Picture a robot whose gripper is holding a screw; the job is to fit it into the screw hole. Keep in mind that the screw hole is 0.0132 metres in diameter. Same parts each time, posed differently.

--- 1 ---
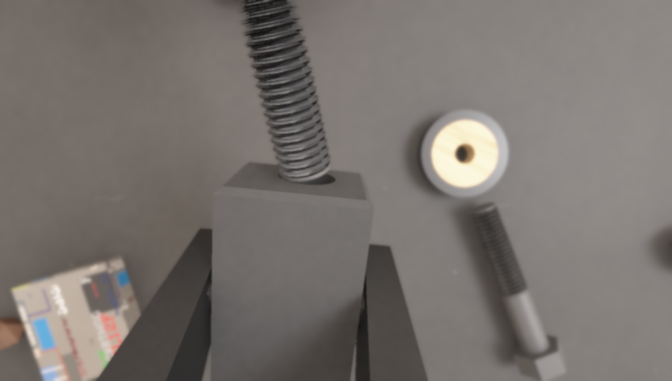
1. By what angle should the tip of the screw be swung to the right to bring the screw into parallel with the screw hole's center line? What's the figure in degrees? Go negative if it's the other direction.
-16
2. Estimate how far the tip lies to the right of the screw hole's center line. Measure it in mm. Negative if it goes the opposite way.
-0.3
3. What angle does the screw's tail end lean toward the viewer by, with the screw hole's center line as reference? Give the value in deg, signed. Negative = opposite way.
12
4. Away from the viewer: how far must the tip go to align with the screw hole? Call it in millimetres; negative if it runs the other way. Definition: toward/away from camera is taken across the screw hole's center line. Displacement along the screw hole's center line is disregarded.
2.3
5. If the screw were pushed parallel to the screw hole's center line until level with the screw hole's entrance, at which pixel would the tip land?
(305, 179)

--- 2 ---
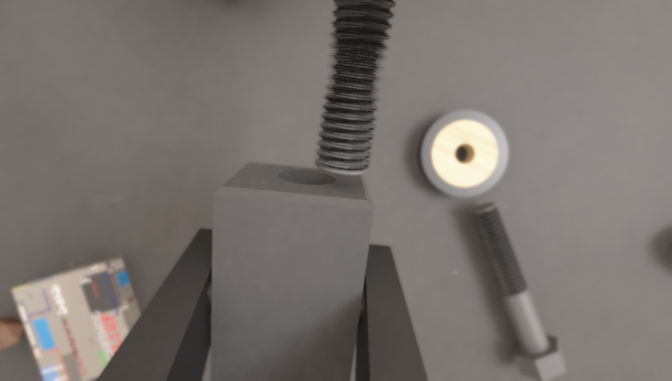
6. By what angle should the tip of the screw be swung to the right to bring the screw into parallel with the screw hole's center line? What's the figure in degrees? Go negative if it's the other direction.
2
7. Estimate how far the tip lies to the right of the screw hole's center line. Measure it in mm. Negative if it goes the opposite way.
7.4
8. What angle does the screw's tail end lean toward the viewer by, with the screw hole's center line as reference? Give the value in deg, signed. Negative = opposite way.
2
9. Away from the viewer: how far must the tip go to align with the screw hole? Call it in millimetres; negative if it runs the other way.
5.4
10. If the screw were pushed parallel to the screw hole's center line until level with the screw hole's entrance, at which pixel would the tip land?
(339, 186)

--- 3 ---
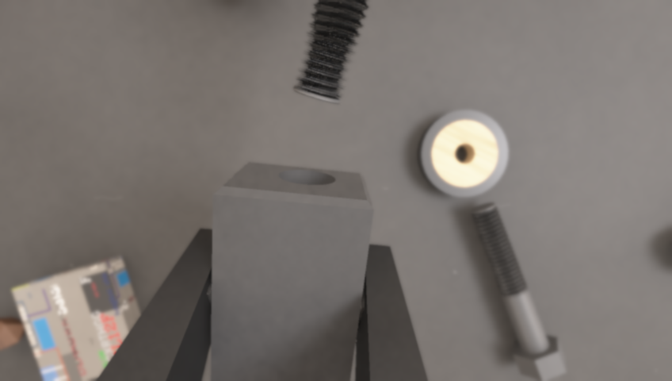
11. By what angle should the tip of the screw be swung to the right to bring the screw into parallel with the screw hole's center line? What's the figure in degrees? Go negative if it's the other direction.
10
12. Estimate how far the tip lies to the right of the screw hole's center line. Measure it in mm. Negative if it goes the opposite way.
0.6
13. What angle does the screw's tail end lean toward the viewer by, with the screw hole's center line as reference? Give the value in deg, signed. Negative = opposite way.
3
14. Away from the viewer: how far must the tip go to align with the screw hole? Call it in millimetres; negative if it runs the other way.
-5.5
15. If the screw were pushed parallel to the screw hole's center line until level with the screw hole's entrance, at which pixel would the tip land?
(310, 171)

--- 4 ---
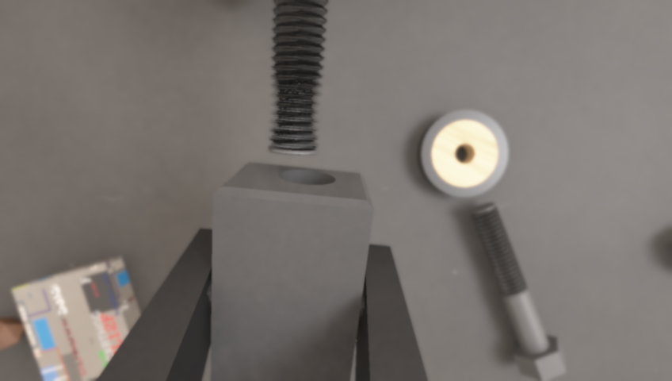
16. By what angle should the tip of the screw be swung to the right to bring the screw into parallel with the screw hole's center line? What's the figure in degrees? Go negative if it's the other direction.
-1
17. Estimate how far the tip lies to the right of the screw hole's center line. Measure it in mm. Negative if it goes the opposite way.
-3.6
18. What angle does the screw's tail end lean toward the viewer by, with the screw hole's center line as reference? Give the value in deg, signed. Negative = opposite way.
-4
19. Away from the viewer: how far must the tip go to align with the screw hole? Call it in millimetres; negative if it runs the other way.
-2.4
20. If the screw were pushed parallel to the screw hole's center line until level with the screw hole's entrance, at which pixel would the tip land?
(291, 173)

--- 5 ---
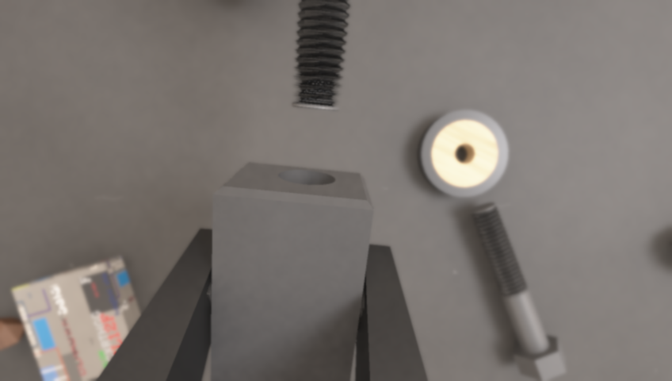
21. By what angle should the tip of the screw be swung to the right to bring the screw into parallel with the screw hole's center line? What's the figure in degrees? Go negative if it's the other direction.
0
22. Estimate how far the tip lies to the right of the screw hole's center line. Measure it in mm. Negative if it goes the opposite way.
0.6
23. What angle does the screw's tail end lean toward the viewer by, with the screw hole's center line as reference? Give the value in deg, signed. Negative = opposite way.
-3
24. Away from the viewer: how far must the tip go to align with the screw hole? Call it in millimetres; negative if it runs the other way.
-7.2
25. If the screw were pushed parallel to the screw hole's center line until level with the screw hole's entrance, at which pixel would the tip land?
(310, 170)

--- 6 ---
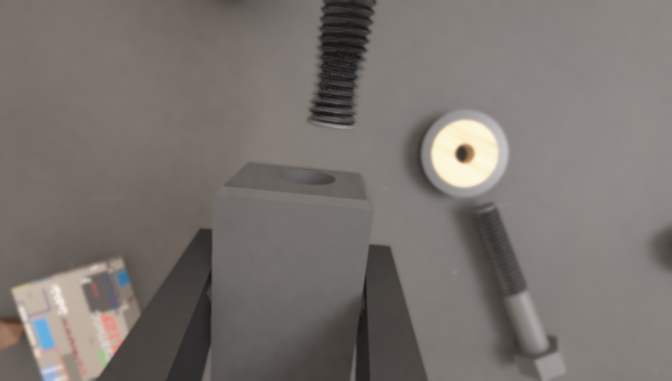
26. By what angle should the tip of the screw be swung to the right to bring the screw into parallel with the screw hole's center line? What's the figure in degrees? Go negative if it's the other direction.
3
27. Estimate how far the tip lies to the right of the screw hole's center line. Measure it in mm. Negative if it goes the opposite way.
4.4
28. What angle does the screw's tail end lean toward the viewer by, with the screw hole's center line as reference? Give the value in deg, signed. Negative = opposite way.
0
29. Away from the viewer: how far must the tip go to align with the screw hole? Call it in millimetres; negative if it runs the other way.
-4.2
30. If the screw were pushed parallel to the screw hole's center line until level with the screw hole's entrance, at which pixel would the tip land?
(326, 174)

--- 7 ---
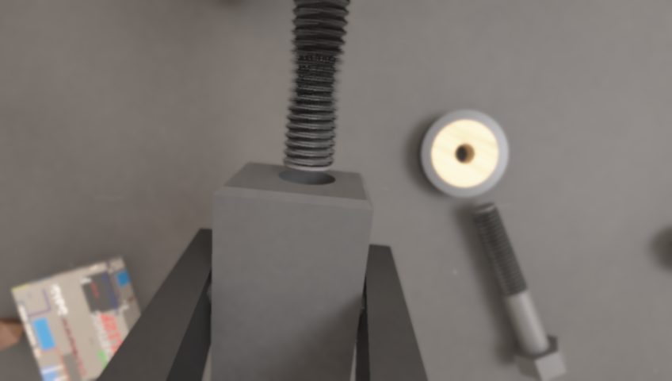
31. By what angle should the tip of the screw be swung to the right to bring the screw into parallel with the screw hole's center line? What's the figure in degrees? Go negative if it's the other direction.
0
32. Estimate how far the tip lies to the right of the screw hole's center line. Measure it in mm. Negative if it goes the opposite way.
0.0
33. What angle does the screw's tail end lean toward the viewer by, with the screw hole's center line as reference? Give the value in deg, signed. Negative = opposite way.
0
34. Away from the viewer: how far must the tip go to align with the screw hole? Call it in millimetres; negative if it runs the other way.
0.0
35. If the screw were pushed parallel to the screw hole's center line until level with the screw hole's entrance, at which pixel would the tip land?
(307, 177)

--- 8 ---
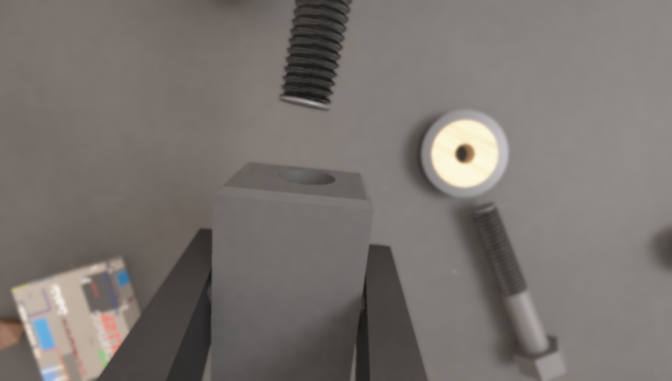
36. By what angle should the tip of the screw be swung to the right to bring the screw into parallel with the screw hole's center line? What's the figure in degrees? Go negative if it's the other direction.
6
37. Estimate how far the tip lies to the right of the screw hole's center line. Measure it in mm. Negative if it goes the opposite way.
-1.9
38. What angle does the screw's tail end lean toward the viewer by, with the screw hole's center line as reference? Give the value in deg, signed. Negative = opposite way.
-7
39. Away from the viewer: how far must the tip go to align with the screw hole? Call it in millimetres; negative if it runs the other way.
-0.2
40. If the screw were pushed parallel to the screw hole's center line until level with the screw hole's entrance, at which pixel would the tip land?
(298, 176)
